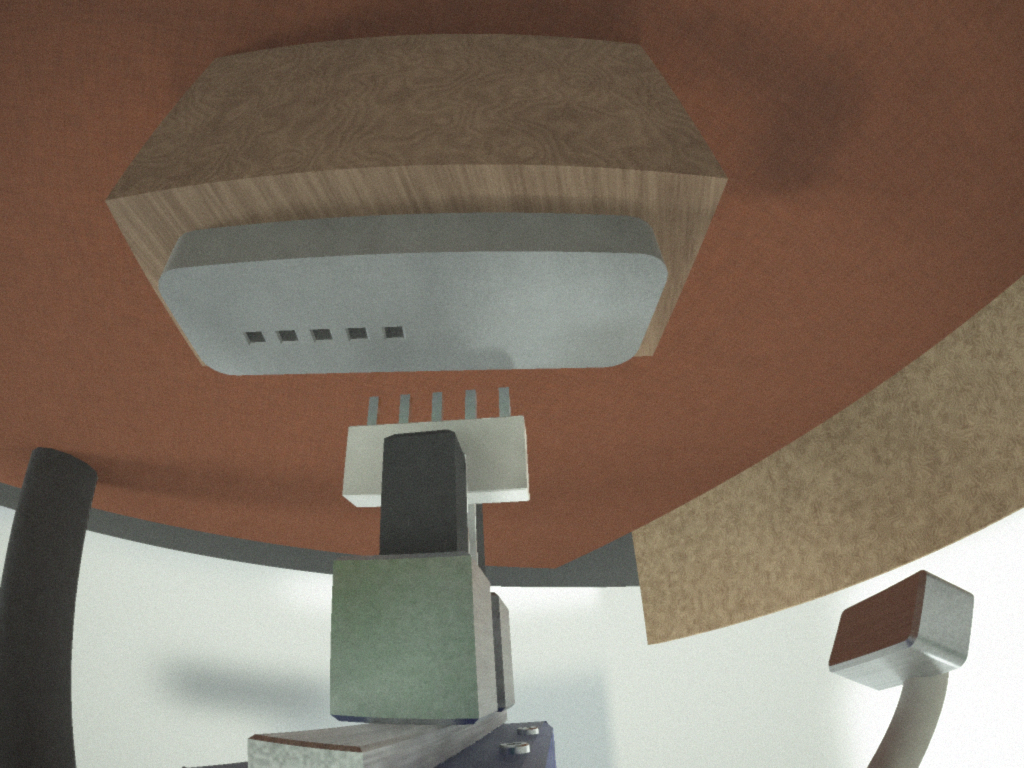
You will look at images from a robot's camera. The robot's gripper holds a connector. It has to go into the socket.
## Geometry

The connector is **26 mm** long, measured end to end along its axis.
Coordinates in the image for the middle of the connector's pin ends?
(438, 394)
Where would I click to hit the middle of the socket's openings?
(322, 336)
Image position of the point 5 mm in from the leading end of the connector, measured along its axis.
(437, 413)
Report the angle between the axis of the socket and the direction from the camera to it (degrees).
53 degrees
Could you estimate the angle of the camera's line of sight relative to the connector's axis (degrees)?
62 degrees
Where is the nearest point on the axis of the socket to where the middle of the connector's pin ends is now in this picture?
(320, 346)
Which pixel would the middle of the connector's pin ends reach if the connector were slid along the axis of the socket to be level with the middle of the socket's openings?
(438, 384)
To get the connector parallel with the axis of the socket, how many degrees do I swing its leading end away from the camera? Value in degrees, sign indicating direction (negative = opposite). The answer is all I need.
4
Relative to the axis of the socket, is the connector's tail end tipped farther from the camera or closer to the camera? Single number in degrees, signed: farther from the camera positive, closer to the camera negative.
4
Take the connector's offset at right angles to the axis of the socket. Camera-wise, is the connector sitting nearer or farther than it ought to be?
farther
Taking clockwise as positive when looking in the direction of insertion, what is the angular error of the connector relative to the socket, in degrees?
-9°
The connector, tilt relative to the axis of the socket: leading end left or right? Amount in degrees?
Right, 1 degree
